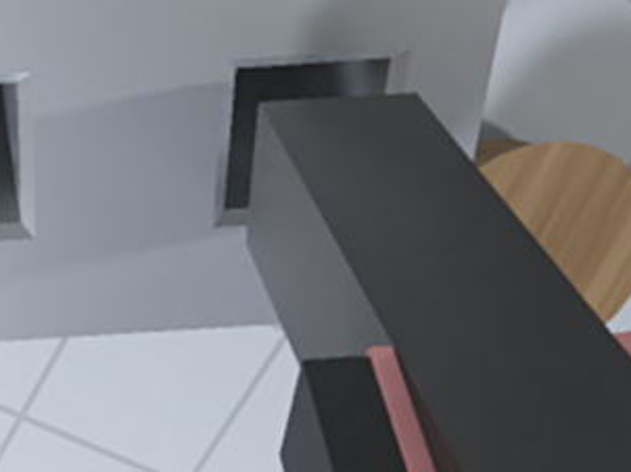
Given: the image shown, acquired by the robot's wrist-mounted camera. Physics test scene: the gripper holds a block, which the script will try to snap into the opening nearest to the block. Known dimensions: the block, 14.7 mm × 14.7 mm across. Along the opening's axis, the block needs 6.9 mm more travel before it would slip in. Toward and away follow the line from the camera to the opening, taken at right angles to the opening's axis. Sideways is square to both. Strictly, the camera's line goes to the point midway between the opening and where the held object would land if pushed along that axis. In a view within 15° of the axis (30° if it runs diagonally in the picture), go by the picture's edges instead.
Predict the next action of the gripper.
It's lined up and straight, so push it straight in.
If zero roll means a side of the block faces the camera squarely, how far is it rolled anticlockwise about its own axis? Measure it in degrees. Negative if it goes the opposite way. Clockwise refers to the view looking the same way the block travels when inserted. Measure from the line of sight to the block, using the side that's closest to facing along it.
-33
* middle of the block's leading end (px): [326, 169]
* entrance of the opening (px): [307, 141]
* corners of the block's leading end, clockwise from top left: [258, 101], [415, 90], [390, 232], [244, 241]
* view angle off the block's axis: 30 deg
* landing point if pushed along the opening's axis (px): [309, 140]
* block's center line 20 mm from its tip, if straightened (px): [386, 270]
